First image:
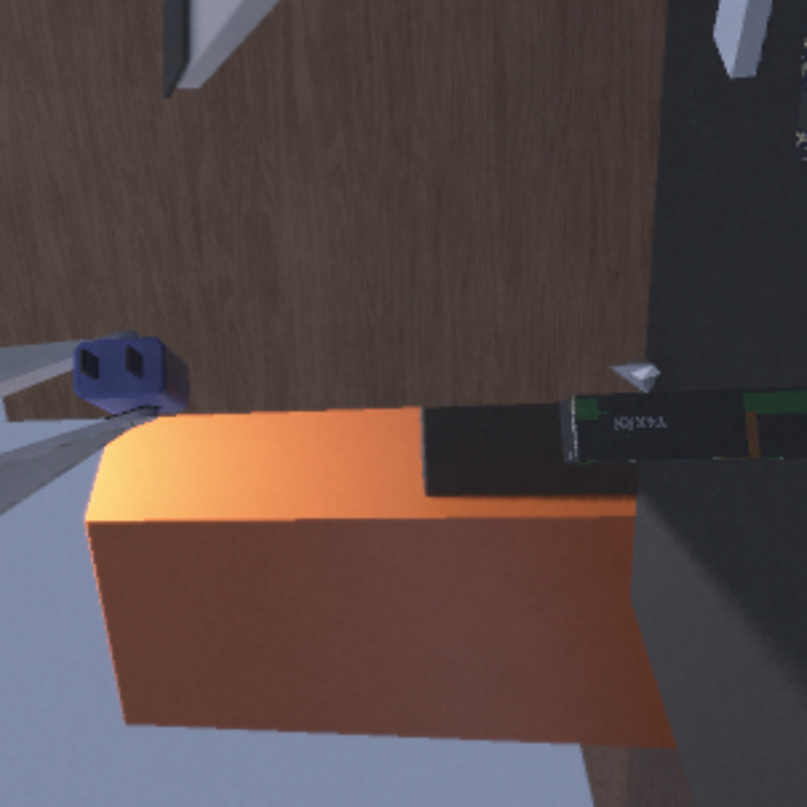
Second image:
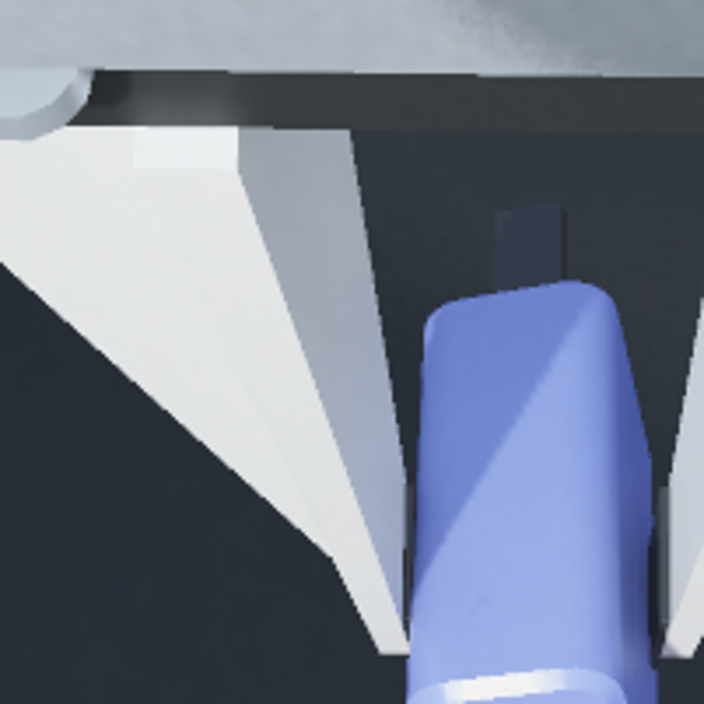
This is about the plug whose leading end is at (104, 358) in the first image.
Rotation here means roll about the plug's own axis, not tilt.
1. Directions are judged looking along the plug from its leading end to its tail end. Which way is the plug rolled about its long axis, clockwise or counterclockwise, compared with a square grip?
clockwise
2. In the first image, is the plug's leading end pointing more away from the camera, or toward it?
toward
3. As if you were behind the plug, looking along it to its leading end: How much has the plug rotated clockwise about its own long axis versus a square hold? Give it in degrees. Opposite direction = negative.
-13
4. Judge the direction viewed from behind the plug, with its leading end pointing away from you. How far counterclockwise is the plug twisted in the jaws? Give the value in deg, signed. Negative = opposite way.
13
